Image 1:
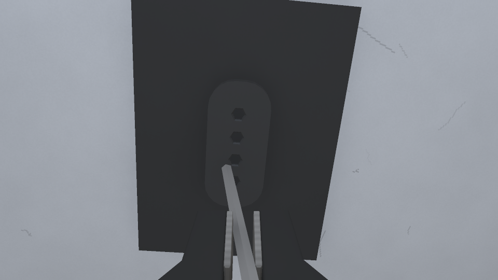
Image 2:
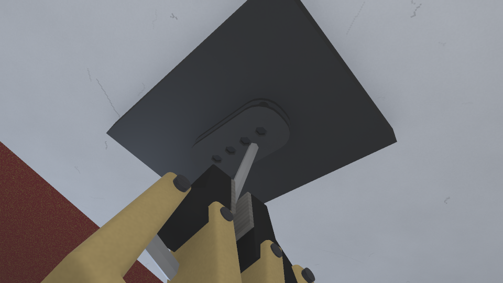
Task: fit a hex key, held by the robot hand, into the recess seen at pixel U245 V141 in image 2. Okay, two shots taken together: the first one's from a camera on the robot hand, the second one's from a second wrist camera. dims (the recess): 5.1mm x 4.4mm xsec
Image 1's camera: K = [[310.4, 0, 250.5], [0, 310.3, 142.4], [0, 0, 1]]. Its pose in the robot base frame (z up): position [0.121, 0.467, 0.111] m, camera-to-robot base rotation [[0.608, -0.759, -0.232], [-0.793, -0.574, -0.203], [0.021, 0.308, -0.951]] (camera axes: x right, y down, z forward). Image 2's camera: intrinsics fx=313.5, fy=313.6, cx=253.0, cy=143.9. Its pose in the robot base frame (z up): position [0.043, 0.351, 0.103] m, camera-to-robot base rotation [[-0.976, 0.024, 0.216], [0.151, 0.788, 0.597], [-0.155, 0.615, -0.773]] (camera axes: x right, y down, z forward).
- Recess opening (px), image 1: (235, 160)
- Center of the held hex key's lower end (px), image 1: (226, 168)
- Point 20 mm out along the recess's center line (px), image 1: (233, 179)
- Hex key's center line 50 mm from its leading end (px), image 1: (243, 246)
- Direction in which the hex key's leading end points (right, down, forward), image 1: [-0.16, -0.36, 0.92]
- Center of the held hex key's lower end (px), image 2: (253, 146)
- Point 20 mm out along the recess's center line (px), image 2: (237, 169)
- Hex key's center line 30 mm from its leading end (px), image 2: (237, 184)
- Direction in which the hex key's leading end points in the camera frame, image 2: [0.21, -0.49, 0.84]
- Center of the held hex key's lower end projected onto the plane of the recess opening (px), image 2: (254, 143)
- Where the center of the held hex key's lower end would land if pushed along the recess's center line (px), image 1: (227, 166)

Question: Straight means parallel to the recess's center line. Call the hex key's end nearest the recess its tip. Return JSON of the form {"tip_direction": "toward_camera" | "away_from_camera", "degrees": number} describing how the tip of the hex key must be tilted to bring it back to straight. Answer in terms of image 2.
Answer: {"tip_direction": "toward_camera", "degrees": 7.3}

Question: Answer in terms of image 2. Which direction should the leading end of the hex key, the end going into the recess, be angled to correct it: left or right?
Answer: left

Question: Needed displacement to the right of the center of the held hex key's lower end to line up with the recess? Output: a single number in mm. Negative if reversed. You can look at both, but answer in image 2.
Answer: -5

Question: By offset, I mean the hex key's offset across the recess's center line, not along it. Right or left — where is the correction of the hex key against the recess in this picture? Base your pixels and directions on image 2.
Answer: Left

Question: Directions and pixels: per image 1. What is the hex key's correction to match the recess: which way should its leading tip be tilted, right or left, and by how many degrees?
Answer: Right, 8.6 degrees

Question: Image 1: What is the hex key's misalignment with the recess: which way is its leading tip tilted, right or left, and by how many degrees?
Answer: Left, 8.6 degrees

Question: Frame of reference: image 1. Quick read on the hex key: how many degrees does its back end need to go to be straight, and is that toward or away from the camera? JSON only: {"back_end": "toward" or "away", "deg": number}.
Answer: {"back_end": "toward", "deg": 2.5}

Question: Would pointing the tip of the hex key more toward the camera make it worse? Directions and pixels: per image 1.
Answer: Yes
